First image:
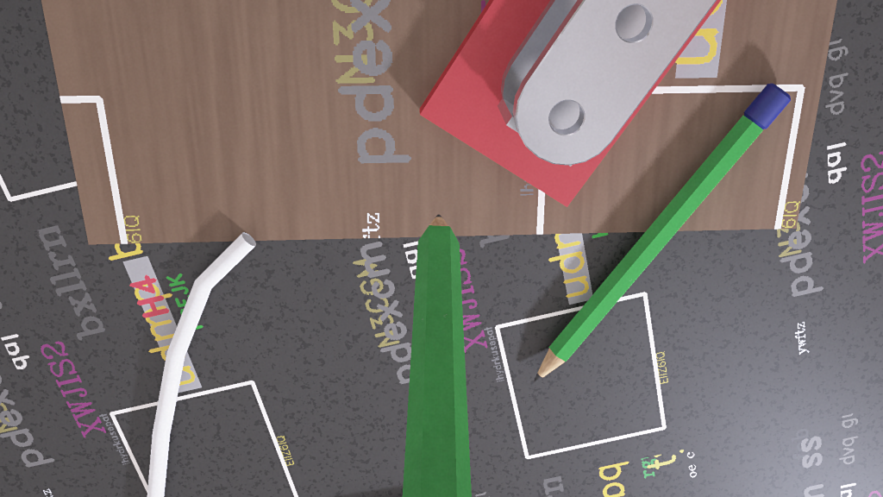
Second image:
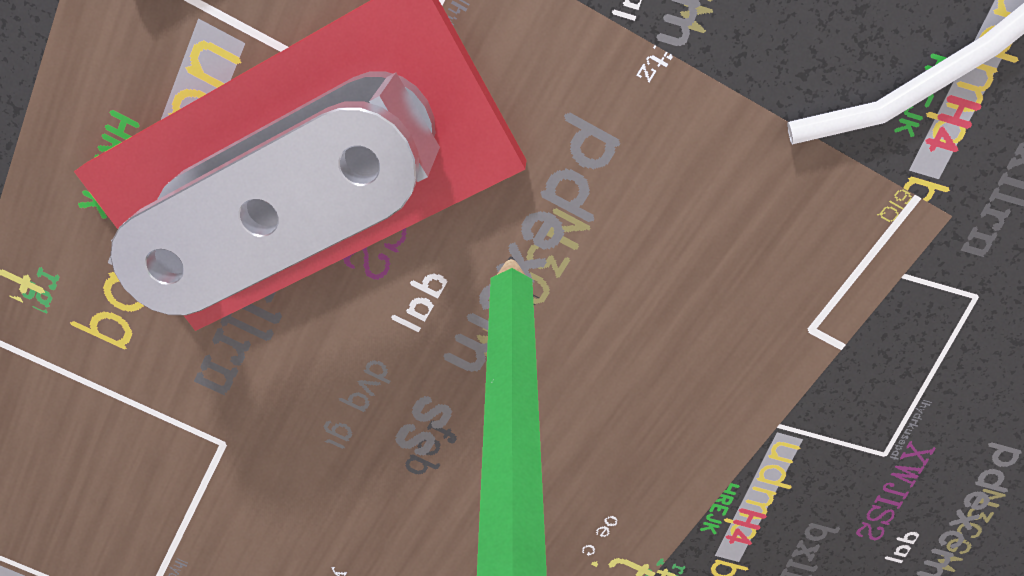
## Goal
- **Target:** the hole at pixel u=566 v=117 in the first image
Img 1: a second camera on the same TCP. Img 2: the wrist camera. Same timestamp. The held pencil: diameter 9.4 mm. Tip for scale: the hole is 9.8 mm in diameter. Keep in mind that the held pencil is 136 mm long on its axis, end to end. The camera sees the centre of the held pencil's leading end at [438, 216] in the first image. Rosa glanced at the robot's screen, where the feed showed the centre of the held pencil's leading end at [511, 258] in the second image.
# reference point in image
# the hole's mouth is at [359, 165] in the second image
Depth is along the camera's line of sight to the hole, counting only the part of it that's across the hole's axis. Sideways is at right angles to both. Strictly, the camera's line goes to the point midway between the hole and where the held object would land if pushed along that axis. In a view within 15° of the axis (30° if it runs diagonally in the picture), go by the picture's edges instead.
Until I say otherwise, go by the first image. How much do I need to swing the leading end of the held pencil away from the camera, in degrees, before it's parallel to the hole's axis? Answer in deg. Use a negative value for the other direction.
1
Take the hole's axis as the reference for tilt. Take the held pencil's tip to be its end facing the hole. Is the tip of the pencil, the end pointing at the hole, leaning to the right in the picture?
Yes
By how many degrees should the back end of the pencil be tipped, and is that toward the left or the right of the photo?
3°, toward the right.
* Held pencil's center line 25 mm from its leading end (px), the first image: [438, 262]
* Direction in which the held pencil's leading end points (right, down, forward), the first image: [0.00, -0.43, 0.90]
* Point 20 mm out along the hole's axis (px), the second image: [341, 194]
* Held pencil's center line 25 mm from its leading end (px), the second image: [511, 312]
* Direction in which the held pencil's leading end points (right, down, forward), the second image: [0.00, -0.43, 0.90]
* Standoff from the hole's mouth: 39.7 mm
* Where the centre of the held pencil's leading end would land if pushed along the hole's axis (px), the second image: [520, 191]
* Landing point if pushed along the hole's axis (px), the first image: [433, 167]
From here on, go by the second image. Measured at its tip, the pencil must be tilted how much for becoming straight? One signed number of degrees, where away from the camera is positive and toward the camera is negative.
-2°
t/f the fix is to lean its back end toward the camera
false
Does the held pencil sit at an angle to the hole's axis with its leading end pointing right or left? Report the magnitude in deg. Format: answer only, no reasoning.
3 deg left
